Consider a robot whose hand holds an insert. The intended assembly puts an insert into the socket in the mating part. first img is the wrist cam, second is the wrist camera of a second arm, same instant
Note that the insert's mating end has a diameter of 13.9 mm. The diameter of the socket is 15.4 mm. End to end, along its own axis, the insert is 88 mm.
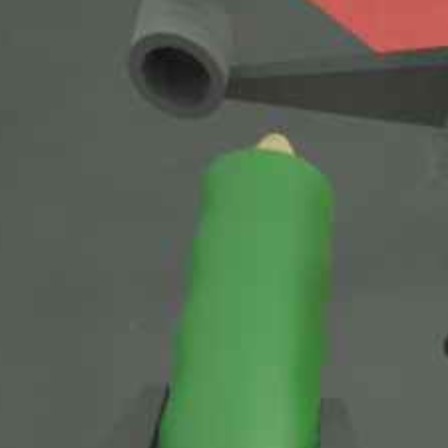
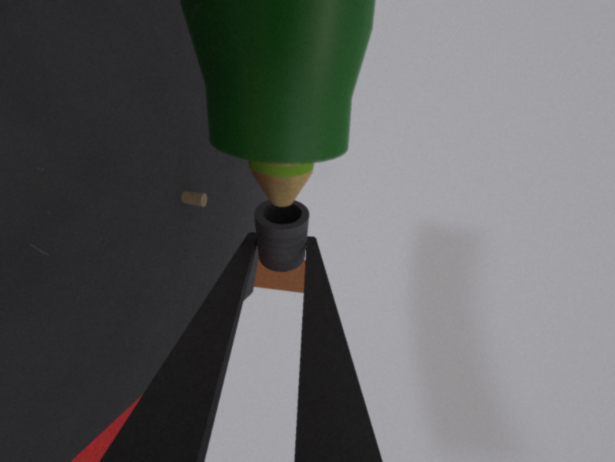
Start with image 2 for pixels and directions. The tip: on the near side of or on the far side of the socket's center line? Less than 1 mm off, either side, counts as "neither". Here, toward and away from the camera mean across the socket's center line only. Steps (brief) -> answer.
Image 2: tip at (281, 200), socket at (282, 212)
Image 1: tip at (275, 144), socket at (177, 79)
Let g be the gap along the axis, d the offset away from image 2's camera, and s the offset to the right in image 2
s ≈ -0.2 mm
In image 2 it looks 2.8 mm out along the axis: 0.83 g + 0.56 d = 2.8
In image 1 it looks 21.6 mm across the axis (right is positive): -0.86 d - 0.51 s = 21.6
Solving: g = 20.2 mm, d = -25.0 mm
Answer: near side
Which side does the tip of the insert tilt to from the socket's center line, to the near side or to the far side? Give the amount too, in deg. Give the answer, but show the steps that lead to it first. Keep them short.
Tip at (281, 200)
20 mm back along its center line: (281, 106)
If it were straight, that would be at (281, 106)
The difference has a component of 0.0 px to the far side
At about 0.92 px/mm, that's 0.0 / 0.92 = 0.0 mm
Its back end leans asin(0.0 / 20) = 0° that way
Answer: 0 degrees
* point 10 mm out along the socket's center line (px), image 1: (170, 112)
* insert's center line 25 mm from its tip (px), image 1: (263, 244)
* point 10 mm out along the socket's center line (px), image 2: (282, 189)
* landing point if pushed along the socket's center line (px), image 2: (281, 257)
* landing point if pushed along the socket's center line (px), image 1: (284, 73)
